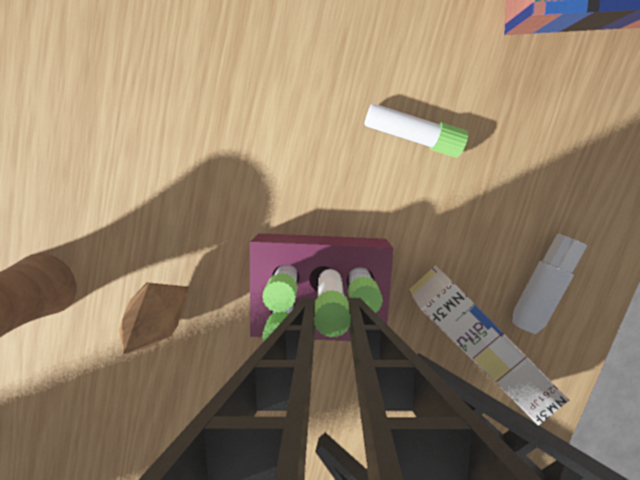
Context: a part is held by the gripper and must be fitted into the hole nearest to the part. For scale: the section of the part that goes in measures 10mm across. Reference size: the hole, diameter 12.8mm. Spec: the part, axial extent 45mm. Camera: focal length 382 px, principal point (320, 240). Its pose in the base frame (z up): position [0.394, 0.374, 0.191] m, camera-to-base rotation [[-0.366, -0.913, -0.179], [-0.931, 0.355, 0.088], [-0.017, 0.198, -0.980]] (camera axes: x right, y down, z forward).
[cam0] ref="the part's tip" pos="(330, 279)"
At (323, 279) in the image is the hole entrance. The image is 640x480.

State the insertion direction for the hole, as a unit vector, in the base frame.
[0.00, 0.00, -1.00]

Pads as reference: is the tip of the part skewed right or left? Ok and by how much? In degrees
Left, 1 degree

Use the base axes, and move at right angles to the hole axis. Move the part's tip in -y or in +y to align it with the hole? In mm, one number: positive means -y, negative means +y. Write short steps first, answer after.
Move right ≈ -3.2 mm, along [-0.36, -0.93, 0.00]
Move away from the camera ≈ 0.3 mm, along [-0.93, 0.36, 0.00]
y: -3.2 × -0.93 + 0.3 × 0.36 = 3.1 mm
Final answer: -3.1

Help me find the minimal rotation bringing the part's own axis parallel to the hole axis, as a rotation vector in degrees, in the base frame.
[0, 0, 0]

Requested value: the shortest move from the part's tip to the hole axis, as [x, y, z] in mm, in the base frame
[0.9, 3.1, 0.0]
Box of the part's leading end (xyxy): [320, 270, 340, 289]
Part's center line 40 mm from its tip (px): (332, 314)
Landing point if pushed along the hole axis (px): (330, 278)
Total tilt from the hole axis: 1 degree
